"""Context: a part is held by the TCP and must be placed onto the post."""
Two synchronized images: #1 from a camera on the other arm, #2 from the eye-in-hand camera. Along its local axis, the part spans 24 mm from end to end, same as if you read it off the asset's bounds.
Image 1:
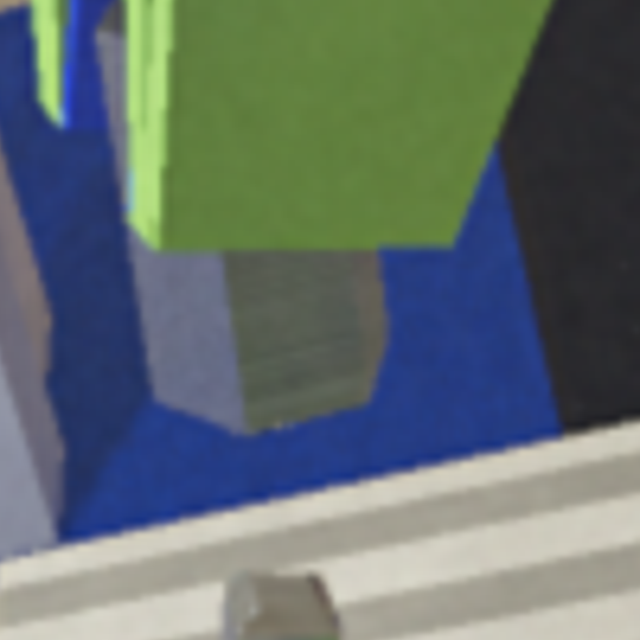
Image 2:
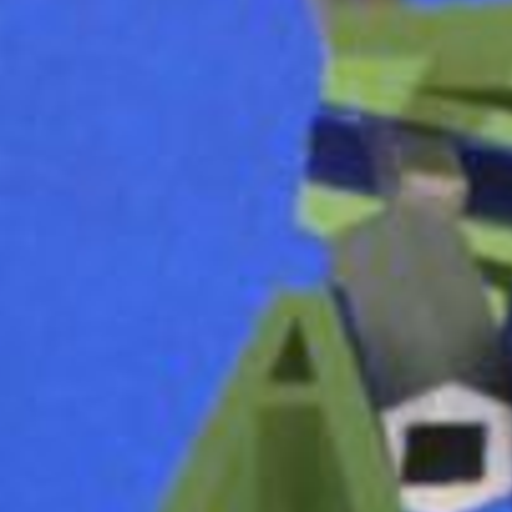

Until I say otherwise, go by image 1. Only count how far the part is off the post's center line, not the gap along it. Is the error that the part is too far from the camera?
Yes
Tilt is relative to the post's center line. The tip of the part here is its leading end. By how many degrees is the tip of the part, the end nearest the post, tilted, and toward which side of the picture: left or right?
10° to the right
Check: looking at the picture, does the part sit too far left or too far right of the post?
Too far left
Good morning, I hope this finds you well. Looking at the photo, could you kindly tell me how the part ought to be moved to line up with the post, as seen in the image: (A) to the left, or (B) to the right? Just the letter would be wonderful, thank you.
B
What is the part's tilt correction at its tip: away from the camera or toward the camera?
The tip needs 7° toward the camera.
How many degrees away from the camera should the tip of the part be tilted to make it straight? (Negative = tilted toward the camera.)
-7°
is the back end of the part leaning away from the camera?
no
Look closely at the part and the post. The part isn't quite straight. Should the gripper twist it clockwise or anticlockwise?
clockwise
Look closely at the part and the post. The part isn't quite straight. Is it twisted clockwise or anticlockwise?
anticlockwise
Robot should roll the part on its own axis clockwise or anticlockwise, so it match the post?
clockwise
